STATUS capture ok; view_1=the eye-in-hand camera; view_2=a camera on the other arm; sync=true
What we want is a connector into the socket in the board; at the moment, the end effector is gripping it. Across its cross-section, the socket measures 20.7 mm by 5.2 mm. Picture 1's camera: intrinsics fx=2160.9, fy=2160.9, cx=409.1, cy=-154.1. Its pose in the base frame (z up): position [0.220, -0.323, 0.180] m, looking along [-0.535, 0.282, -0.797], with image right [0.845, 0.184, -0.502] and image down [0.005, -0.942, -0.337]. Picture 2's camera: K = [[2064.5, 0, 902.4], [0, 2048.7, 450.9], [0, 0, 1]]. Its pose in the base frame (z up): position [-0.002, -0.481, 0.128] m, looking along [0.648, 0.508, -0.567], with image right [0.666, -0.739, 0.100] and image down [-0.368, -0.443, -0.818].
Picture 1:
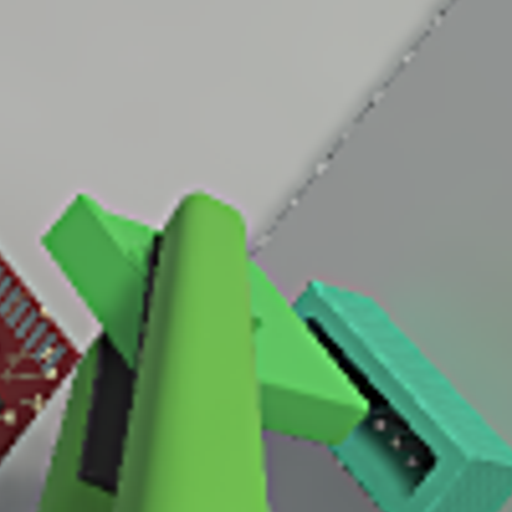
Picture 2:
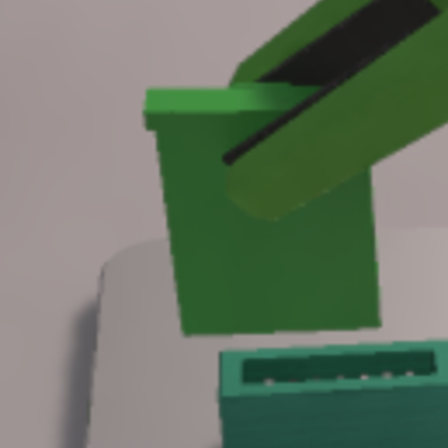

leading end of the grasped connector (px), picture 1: (295, 351)
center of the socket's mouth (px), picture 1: (356, 405)
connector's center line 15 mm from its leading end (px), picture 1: (201, 324)
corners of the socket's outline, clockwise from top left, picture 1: (309, 313), (440, 459), (405, 503), (277, 354)
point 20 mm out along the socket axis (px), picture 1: (237, 375)
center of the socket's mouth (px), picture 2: (339, 366)
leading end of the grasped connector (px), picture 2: (283, 322)
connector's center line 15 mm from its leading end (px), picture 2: (270, 199)
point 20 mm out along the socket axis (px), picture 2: (329, 206)
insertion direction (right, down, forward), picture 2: [-0.10, 0.82, 0.57]
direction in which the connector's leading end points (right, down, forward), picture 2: [-0.09, 0.82, 0.57]
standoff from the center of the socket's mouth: 6 mm
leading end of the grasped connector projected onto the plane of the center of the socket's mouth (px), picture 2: (286, 366)
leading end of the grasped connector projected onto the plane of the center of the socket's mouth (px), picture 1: (326, 360)
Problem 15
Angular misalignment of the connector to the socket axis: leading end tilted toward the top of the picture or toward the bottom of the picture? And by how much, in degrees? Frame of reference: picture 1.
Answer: 0°
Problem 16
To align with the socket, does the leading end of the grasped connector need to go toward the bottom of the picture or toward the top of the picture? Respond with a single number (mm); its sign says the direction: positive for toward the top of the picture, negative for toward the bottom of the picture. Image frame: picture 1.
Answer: -3
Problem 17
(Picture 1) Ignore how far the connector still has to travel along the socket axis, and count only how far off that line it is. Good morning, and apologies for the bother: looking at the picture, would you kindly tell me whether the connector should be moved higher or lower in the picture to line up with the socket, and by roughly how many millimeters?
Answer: Lower, by 3 mm
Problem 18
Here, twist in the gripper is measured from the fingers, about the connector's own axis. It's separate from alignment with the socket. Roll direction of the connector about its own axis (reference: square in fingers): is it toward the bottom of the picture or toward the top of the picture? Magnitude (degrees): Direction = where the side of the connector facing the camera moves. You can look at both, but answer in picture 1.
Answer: 0°
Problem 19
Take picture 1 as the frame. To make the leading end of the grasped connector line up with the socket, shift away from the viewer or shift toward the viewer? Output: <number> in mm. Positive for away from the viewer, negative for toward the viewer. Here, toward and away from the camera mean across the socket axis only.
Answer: -5
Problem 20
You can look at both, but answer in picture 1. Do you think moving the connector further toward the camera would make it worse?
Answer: No
